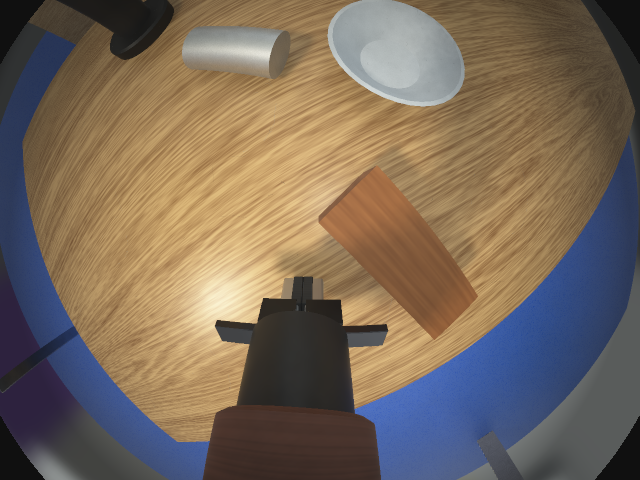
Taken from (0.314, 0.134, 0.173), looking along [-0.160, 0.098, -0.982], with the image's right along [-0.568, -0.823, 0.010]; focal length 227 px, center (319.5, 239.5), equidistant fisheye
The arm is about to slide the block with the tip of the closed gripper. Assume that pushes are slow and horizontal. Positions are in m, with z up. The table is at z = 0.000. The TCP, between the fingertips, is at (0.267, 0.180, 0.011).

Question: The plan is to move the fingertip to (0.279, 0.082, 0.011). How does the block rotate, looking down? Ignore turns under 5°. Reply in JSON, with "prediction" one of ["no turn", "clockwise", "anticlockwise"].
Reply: {"prediction": "clockwise"}
